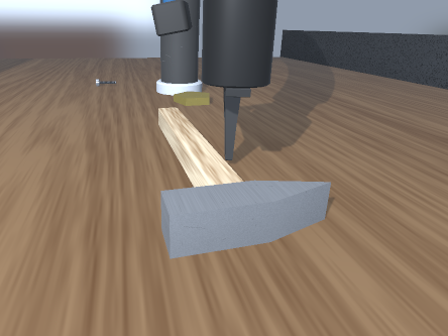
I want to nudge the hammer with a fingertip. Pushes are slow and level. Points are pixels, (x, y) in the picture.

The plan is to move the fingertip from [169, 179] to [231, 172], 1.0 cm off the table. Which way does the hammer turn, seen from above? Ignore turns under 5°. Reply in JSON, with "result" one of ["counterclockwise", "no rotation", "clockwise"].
{"result": "clockwise"}
